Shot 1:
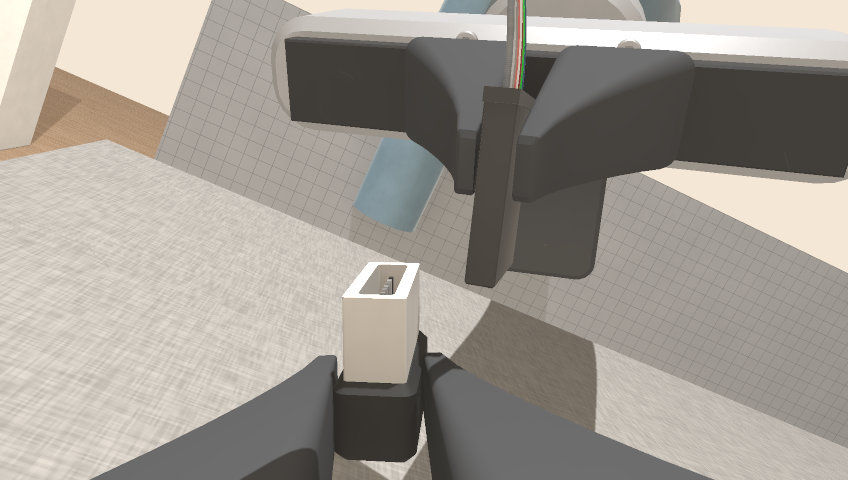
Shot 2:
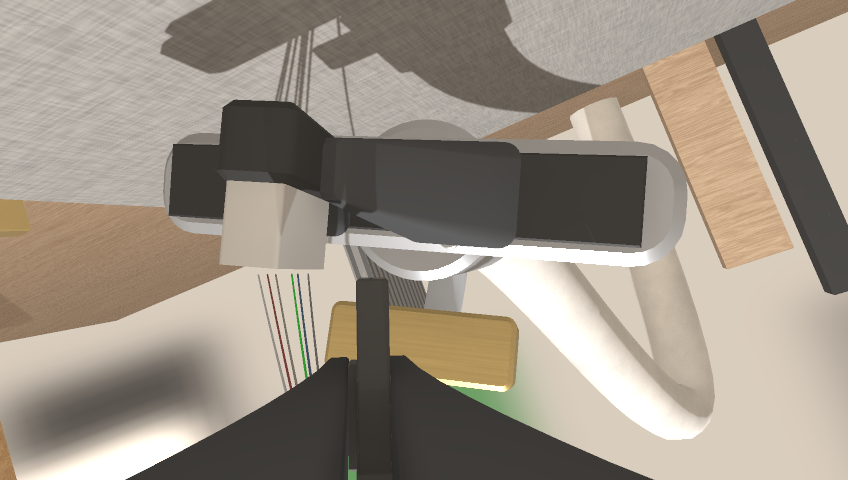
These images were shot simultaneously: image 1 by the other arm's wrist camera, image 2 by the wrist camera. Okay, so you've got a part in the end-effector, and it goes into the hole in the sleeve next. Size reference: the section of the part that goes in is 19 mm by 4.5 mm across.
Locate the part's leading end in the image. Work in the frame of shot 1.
(490, 273)
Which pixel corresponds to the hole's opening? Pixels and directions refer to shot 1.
(385, 278)
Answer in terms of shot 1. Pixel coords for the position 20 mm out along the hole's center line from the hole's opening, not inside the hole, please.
(385, 148)
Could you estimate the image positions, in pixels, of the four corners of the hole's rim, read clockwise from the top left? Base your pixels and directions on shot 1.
(378, 264), (408, 265), (394, 295), (357, 294)
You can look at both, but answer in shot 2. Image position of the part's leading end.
(371, 278)
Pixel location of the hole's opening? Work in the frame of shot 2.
(277, 267)
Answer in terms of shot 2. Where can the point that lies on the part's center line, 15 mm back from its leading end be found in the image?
(373, 377)
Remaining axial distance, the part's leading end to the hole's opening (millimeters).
0.5 mm
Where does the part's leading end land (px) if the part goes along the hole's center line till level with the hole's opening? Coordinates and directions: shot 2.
(371, 275)
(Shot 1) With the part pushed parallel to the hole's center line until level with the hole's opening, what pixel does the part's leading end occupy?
(490, 276)
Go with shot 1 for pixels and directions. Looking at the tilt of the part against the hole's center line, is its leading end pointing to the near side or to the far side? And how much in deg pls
1 degree to the far side
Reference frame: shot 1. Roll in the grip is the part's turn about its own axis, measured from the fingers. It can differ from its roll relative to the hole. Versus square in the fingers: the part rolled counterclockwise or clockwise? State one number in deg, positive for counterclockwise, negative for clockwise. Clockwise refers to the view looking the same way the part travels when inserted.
0
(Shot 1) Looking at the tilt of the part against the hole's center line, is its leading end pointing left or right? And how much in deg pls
5 degrees left
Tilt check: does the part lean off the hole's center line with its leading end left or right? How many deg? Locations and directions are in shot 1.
5 degrees left
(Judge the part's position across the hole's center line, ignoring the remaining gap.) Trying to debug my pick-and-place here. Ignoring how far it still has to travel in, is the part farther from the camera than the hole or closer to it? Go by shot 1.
Farther
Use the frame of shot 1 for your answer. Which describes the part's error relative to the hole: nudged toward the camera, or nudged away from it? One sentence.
It's nudged away from the camera.
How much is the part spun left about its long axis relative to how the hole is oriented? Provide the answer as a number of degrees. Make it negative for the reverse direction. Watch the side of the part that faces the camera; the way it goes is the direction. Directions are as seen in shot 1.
12
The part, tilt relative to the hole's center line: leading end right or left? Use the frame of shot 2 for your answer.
left
